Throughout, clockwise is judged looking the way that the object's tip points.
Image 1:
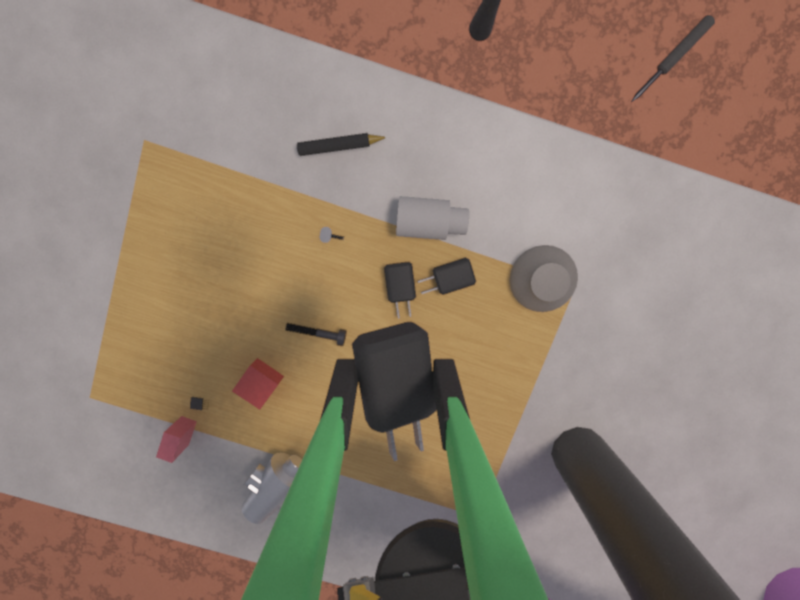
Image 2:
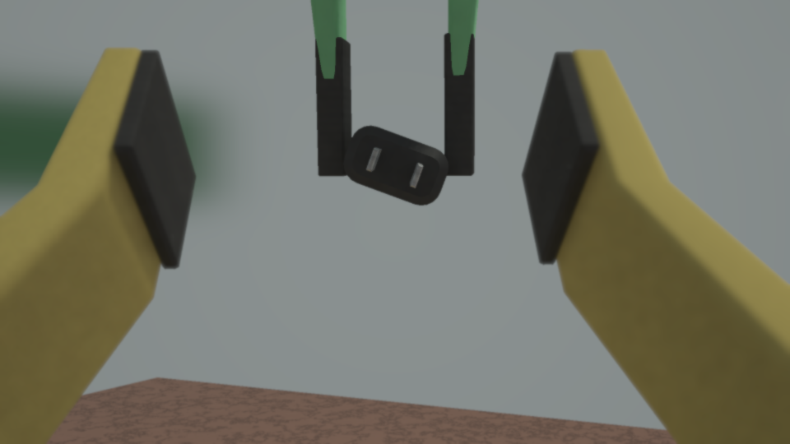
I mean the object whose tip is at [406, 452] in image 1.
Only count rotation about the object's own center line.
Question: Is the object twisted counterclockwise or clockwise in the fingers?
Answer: Counterclockwise
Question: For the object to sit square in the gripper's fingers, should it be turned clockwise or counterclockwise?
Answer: Clockwise
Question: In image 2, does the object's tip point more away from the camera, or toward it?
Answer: Toward
